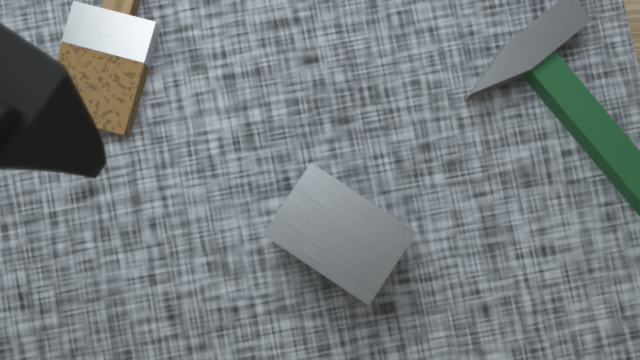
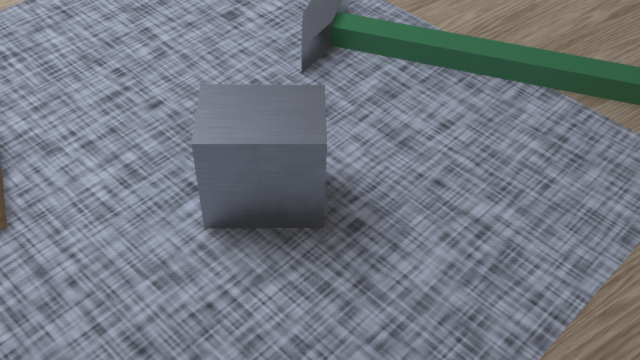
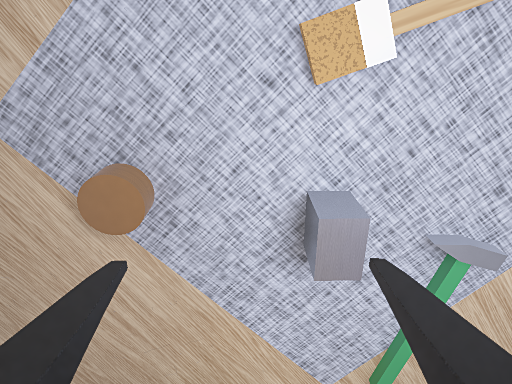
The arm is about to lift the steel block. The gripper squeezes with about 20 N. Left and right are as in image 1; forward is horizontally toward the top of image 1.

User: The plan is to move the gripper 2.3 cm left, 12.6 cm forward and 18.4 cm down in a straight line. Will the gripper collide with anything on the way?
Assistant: No.
